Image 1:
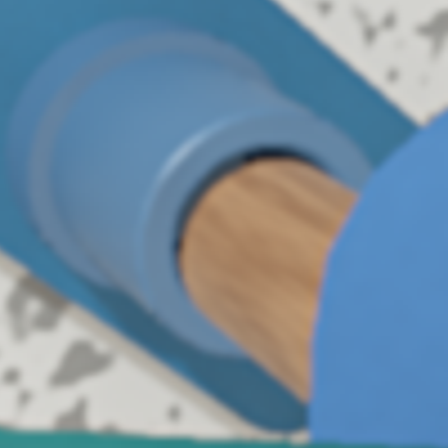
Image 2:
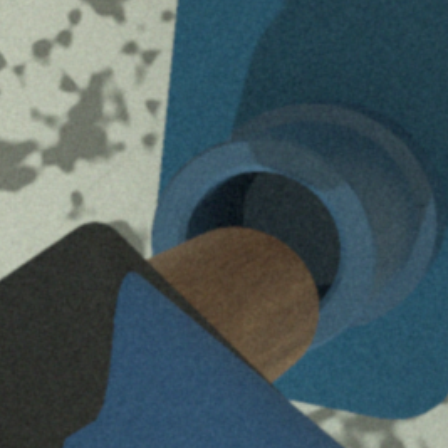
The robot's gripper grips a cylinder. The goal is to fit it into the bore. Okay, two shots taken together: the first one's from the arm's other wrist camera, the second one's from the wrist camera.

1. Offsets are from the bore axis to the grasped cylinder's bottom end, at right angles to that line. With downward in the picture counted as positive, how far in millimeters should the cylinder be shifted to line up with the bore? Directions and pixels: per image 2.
-4.2 mm
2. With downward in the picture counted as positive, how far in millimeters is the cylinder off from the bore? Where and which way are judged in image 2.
+4.2 mm
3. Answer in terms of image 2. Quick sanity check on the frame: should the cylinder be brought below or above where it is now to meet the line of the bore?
Above
